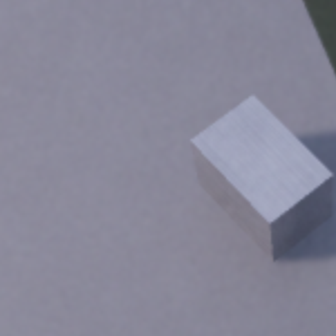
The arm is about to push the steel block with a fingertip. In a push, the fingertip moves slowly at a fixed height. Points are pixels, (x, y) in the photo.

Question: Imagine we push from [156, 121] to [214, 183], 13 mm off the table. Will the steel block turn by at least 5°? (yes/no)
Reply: yes
